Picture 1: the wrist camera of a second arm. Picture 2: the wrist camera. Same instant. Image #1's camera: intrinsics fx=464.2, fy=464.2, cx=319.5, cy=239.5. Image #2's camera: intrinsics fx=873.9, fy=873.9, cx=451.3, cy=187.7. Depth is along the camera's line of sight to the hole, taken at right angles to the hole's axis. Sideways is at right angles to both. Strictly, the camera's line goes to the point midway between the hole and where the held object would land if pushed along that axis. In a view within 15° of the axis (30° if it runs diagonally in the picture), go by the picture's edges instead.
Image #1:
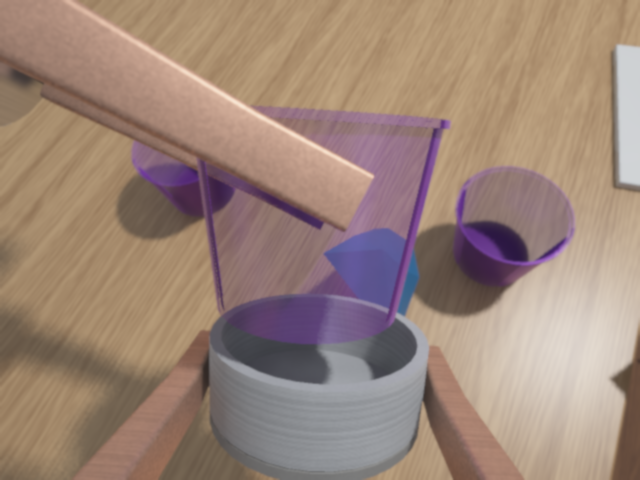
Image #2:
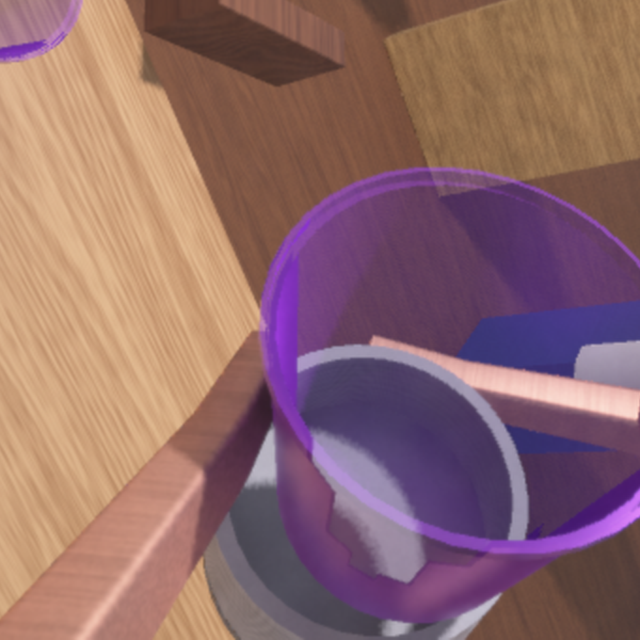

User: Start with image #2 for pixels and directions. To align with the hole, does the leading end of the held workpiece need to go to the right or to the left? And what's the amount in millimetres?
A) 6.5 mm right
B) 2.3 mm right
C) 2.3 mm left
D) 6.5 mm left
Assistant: D

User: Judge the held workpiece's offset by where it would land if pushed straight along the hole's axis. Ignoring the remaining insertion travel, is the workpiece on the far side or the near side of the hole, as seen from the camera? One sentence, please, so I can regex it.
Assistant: It is on the near side.

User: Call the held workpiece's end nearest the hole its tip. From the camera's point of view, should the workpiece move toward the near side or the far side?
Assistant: Toward the far side.

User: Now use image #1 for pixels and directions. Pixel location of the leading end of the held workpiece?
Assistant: (307, 303)

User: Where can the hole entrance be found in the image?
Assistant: (319, 332)

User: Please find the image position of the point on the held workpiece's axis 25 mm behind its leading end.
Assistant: (311, 220)

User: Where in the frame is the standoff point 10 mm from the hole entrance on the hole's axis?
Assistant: (321, 302)

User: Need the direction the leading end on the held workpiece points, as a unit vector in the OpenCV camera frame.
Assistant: [-0.06, 0.97, 0.24]

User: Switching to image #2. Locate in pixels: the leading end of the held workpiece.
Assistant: (409, 483)

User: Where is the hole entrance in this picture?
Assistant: (375, 481)

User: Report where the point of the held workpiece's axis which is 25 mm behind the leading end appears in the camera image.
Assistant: (440, 421)

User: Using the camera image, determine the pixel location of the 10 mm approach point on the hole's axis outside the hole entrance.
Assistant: (384, 459)

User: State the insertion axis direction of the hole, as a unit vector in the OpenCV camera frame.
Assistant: [-0.25, 0.67, 0.69]

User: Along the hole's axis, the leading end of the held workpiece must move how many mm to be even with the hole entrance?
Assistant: 11.5 mm

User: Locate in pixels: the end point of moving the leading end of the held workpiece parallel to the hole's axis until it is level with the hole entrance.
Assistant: (397, 507)

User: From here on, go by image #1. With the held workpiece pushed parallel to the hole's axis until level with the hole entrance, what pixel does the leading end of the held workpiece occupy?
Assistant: (305, 339)
